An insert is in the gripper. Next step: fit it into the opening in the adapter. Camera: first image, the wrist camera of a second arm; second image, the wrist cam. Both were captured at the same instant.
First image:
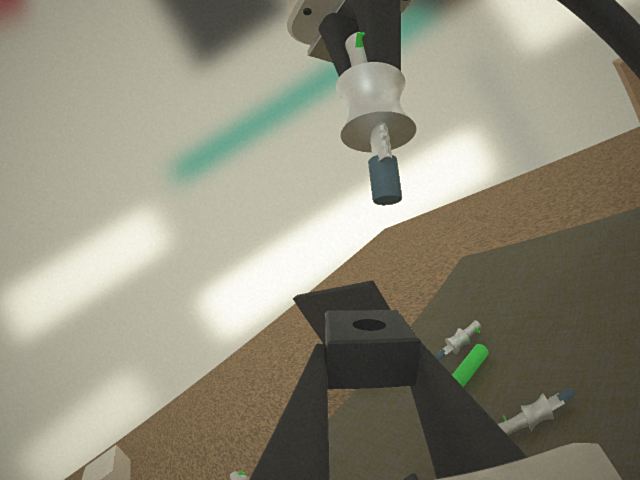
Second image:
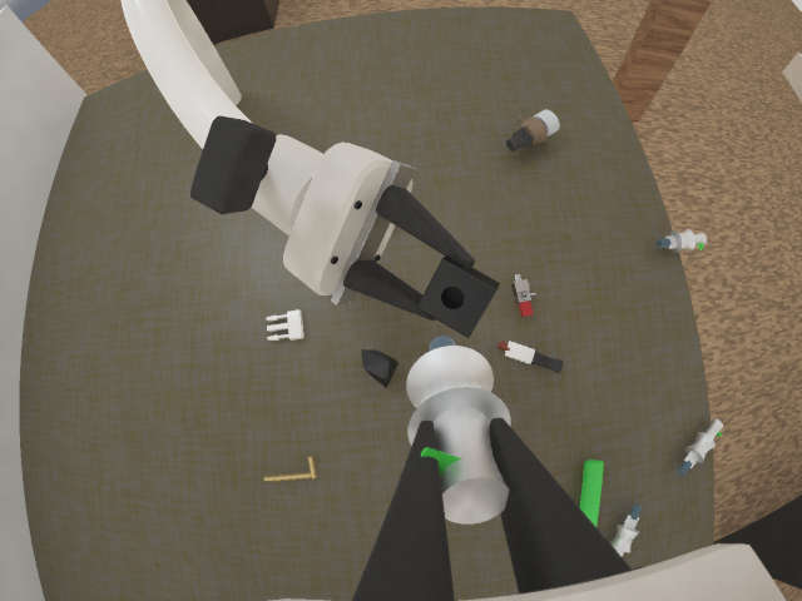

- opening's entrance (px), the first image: (369, 324)
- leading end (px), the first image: (387, 200)
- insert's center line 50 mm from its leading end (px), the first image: (371, 91)
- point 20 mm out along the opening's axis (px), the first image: (371, 268)
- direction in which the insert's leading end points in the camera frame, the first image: [0.05, 0.97, -0.24]
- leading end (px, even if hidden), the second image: (442, 347)
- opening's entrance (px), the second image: (452, 298)
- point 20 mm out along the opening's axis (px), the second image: (443, 308)
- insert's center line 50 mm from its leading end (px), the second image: (458, 423)
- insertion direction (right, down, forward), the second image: [0.32, -0.24, 0.92]
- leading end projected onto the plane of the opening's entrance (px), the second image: (461, 318)
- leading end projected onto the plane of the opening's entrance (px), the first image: (383, 316)
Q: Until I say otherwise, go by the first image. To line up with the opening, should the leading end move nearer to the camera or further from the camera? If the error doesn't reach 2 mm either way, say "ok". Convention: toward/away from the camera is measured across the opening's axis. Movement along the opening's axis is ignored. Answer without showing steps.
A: nearer
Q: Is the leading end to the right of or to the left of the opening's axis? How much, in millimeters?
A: right, 5 mm
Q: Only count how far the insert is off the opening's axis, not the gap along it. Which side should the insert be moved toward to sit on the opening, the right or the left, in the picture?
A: left
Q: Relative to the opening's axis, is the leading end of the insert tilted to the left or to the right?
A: right
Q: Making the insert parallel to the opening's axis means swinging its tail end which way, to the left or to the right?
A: right
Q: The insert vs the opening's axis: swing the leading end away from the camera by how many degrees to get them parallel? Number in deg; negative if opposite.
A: 19
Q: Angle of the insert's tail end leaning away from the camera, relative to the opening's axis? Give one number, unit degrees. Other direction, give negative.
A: 19
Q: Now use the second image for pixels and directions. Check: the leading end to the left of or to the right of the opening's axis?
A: right
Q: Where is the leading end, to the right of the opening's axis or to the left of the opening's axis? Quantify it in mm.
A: right, 5 mm
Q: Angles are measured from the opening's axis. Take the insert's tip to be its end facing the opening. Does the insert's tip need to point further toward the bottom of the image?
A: Yes
